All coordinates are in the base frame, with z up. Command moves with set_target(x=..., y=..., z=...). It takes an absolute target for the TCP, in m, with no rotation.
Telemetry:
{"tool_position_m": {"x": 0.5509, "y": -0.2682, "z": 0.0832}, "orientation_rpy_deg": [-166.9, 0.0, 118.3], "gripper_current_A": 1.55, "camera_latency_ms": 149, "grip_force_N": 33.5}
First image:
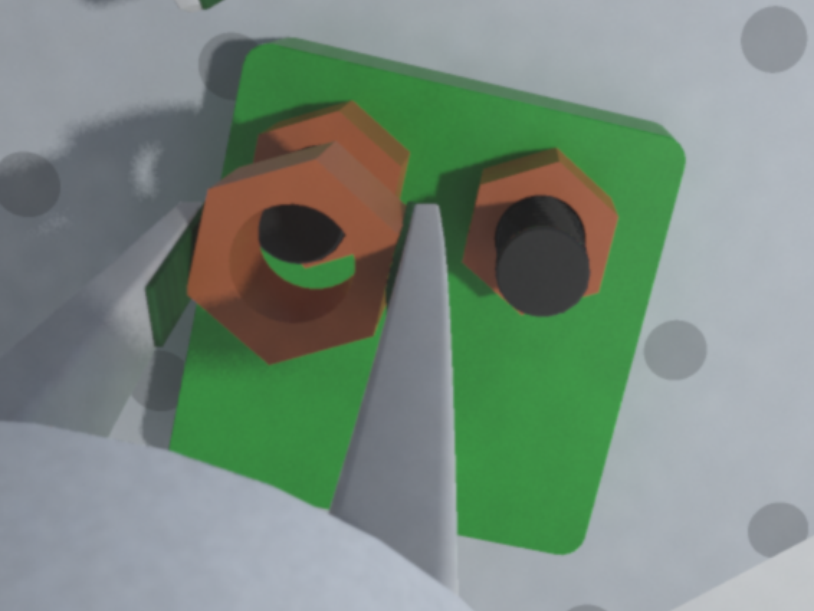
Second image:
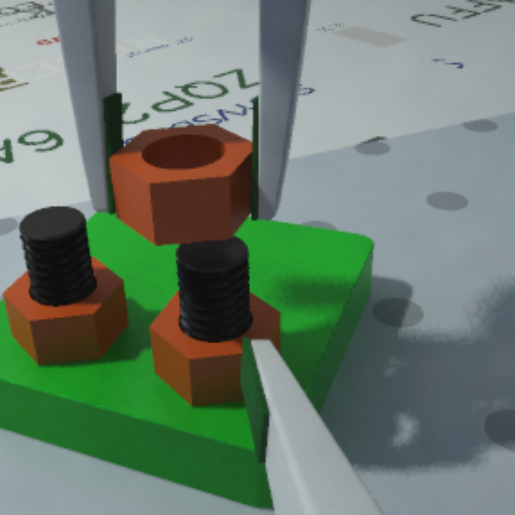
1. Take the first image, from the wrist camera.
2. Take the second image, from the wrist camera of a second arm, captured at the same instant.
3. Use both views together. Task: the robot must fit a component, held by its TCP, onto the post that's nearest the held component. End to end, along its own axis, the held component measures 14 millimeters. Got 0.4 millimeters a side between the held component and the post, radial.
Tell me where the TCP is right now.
{"x": 0.5509, "y": -0.2682, "z": 0.0832}
